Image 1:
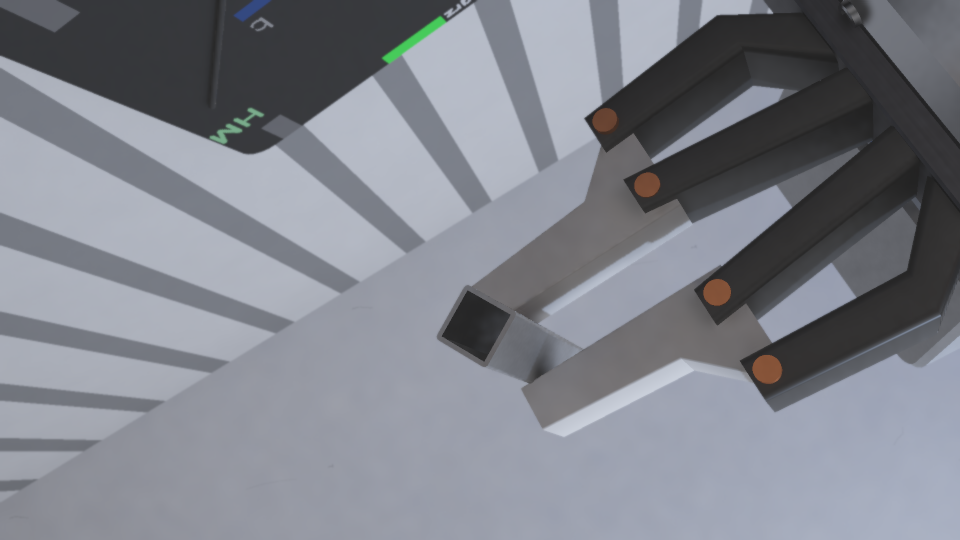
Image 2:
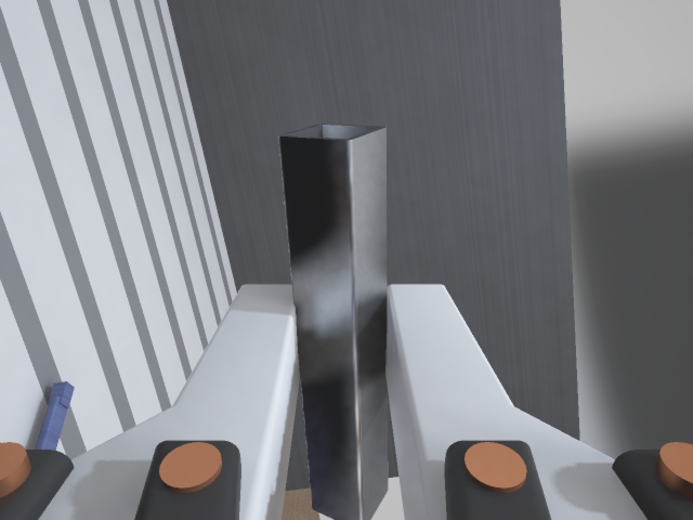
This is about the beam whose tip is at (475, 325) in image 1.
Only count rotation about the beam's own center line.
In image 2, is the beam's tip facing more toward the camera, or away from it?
away

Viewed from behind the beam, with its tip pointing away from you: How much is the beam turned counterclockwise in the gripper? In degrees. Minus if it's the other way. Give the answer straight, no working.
-29

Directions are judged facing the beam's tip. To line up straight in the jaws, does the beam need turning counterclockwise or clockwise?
clockwise

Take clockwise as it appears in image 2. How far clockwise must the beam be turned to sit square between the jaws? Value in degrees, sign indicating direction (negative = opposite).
-29
